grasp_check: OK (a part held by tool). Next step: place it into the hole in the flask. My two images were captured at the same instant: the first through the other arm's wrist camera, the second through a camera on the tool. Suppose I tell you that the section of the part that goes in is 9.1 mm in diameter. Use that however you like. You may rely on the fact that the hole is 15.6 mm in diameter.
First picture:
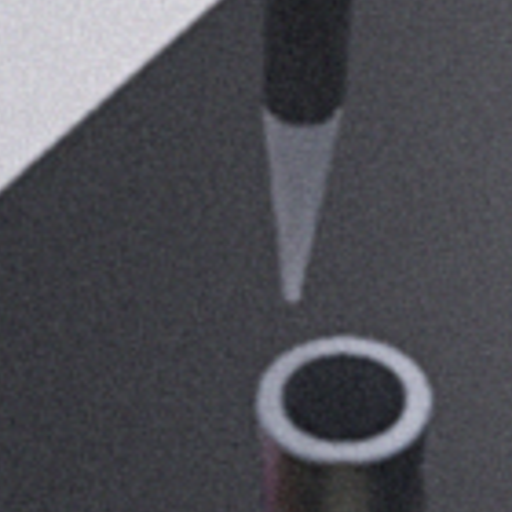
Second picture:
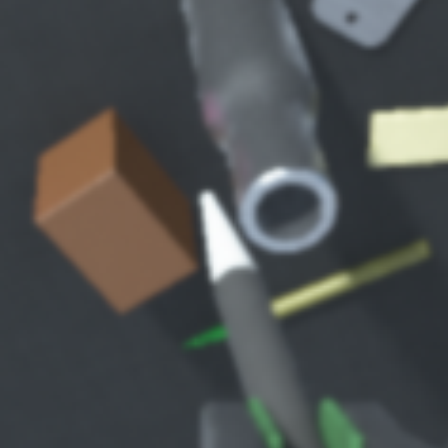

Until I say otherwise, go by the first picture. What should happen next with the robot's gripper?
Tilt the part's back end 3° left and 5° away from the camera, pivoting on its tip. Shift the part 6.4 mm right and 17.7 mm towards the camera. Then guide it straight in.

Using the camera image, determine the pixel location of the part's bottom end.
[291, 295]

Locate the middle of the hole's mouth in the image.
[343, 397]

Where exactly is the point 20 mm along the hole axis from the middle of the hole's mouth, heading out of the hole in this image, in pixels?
[345, 274]

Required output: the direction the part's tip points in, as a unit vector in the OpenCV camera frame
[-0.01, 0.58, 0.81]

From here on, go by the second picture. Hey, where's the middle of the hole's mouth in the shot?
[288, 212]

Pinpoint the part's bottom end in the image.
[207, 196]

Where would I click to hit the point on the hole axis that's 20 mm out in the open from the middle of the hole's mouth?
[302, 263]

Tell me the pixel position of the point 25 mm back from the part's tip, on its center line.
[229, 260]

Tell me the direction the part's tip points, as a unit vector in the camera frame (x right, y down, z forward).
[-0.09, -0.59, 0.81]

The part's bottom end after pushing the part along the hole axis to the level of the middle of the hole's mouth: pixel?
[207, 196]

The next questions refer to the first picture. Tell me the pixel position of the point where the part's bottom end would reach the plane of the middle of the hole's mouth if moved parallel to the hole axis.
[291, 297]

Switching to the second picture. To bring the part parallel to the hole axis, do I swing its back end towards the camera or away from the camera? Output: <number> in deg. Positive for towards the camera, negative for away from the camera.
1
